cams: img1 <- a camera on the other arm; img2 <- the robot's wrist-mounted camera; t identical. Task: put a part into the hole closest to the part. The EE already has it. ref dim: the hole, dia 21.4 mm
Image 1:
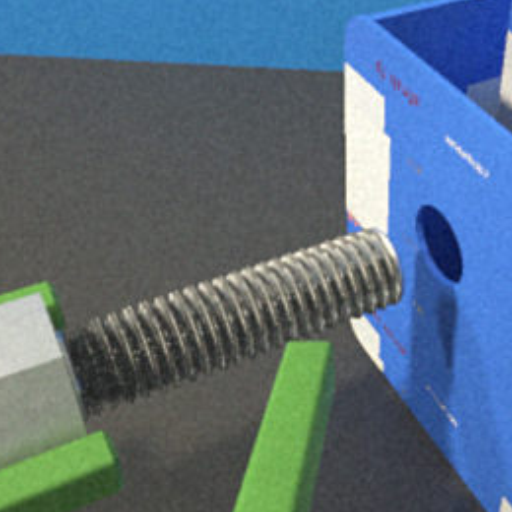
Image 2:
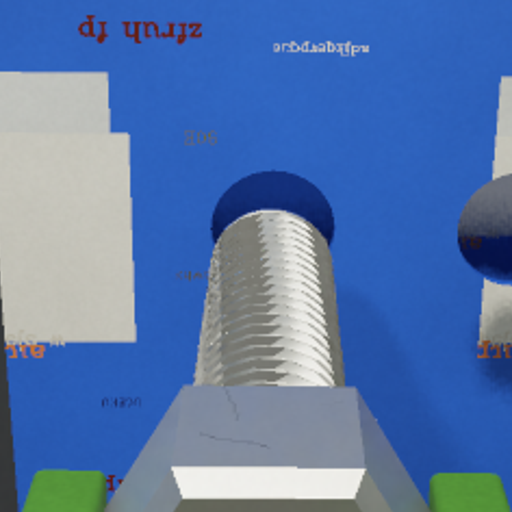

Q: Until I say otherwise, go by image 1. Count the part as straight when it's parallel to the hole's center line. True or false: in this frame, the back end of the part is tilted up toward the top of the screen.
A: True

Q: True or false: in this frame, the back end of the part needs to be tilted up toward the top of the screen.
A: False

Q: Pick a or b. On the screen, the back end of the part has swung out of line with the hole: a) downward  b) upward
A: b
